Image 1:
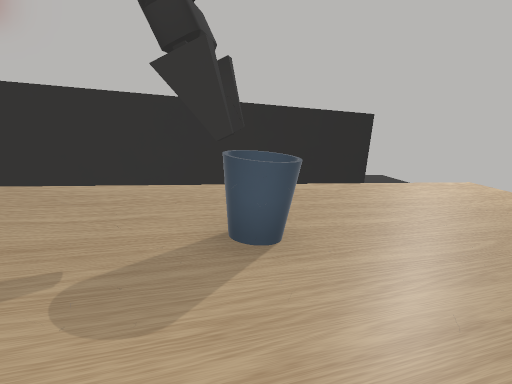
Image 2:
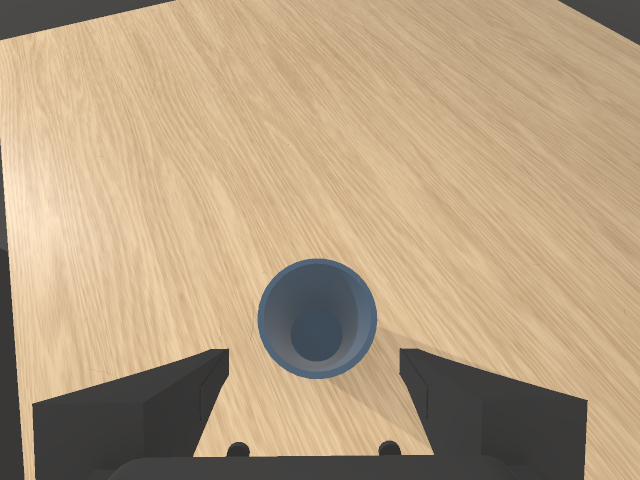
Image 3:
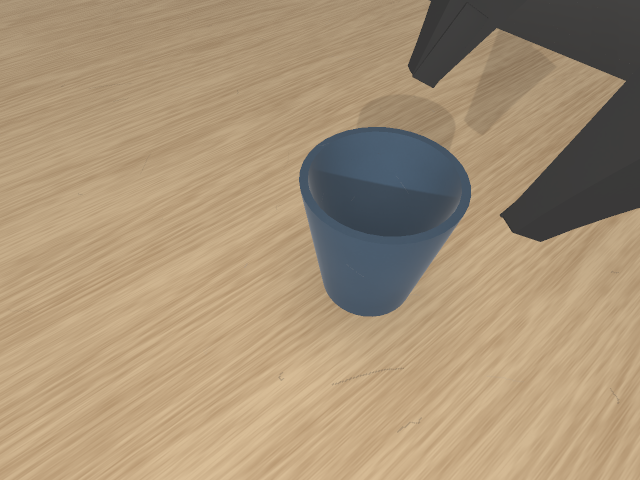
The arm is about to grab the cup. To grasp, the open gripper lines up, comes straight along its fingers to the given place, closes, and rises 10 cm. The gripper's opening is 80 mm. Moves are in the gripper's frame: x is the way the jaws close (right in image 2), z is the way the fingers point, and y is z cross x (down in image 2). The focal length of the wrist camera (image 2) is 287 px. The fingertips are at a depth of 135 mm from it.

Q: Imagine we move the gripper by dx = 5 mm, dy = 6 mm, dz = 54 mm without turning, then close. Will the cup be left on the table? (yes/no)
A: no

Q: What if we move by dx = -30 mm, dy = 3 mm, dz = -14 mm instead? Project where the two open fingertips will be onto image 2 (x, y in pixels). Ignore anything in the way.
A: (147, 384) and (339, 383)

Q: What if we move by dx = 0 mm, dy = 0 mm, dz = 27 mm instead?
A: (243, 339) and (385, 338)

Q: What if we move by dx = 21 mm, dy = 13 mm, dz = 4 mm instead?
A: (275, 383) and (439, 382)

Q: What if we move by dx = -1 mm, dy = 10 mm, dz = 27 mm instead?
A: (242, 356) and (383, 355)

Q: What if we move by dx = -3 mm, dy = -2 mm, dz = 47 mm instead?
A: (247, 323) and (373, 323)

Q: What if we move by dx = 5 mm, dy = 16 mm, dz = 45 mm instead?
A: (258, 353) and (385, 352)

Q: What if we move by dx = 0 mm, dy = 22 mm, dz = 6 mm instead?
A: (233, 399) and (395, 398)
